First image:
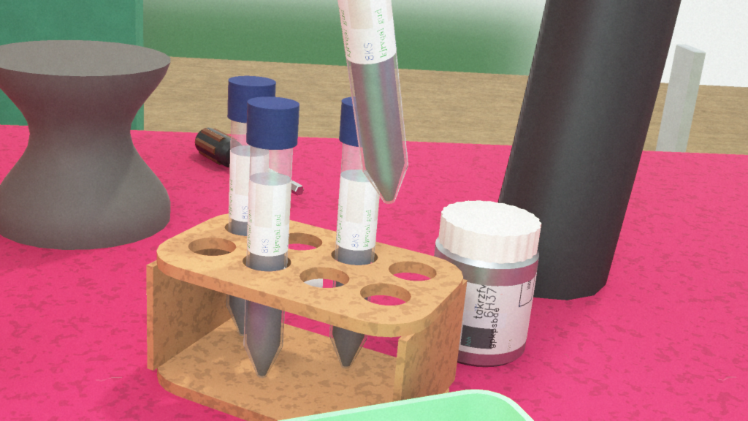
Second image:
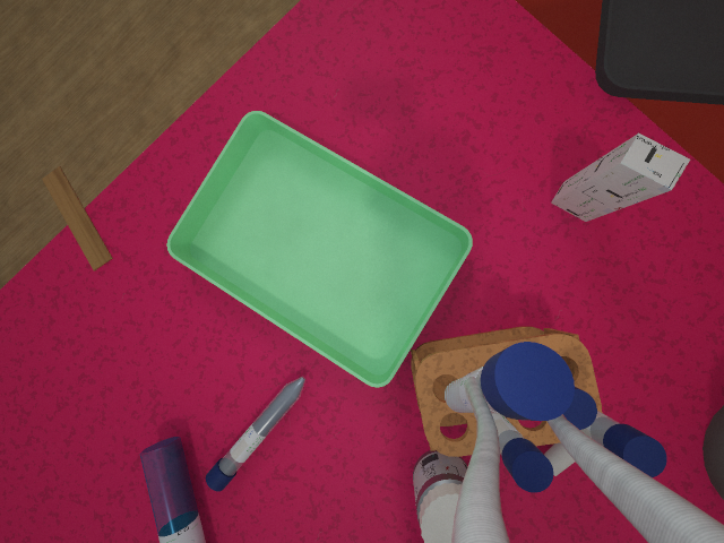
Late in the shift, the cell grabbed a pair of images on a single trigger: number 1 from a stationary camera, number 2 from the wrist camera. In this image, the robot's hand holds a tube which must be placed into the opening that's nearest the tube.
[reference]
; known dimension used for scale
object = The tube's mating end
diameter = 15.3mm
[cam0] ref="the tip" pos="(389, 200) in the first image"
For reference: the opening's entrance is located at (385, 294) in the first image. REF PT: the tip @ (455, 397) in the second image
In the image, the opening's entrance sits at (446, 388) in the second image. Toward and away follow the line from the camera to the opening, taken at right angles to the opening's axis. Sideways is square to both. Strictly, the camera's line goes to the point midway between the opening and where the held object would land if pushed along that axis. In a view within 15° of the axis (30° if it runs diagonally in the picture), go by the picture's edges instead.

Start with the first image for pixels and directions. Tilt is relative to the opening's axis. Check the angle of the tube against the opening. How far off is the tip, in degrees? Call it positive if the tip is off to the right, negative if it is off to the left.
+10°
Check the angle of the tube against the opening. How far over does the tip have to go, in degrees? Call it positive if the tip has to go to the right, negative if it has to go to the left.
-10°
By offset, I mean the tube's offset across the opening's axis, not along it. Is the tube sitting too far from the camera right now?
No
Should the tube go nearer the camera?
No
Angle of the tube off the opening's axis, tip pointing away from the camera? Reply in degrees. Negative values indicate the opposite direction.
16
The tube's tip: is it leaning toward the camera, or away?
away
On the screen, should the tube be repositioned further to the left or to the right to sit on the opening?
It should be repositioned further to the right.
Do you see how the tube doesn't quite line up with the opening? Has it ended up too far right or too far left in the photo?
It's ended up too far left.
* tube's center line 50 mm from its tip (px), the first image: (372, 66)
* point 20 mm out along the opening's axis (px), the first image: (390, 242)
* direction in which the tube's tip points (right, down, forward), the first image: [0.11, 0.81, 0.57]
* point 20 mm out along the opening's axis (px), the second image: (452, 398)
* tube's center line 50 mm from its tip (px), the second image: (476, 392)
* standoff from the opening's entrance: 37 mm
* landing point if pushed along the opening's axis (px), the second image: (444, 380)
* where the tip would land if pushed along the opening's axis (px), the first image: (380, 300)
